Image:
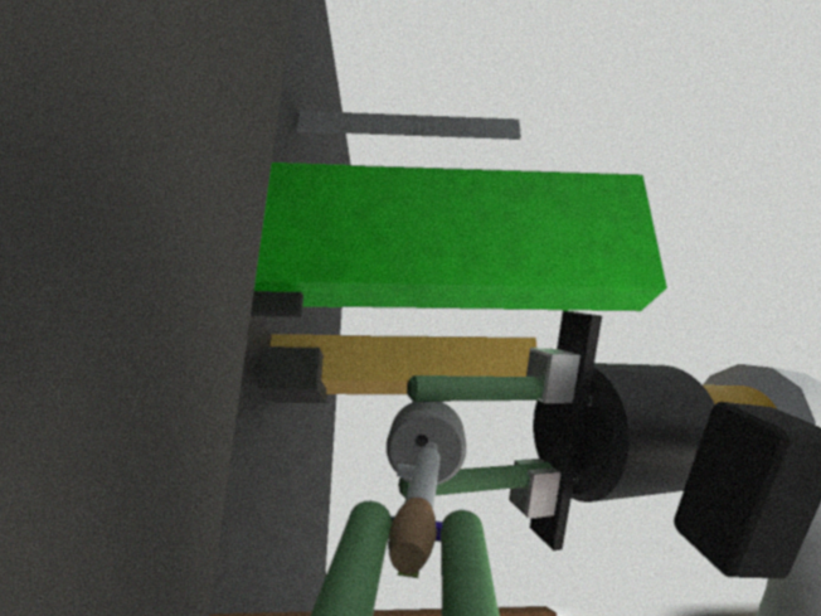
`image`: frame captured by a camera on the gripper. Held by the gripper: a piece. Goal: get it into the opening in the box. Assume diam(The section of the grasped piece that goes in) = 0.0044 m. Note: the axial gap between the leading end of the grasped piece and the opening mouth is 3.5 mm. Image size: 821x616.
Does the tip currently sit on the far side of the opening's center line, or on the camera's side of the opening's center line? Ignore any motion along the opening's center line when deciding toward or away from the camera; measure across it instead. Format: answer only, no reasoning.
far side
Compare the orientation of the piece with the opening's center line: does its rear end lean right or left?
left
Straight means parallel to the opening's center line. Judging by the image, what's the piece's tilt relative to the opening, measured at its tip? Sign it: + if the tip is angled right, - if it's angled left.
4°
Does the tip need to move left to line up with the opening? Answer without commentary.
yes
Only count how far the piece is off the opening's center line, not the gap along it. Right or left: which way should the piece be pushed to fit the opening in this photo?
It should be pushed to the left.
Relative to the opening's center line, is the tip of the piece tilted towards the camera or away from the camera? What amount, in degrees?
0 degrees
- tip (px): [431, 447]
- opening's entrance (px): [421, 440]
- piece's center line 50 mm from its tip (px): [414, 525]
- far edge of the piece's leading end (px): [430, 453]
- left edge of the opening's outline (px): [414, 440]
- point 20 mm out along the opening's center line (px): [418, 463]
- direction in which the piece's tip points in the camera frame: [0.08, -0.18, 0.98]
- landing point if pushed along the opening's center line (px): [431, 444]
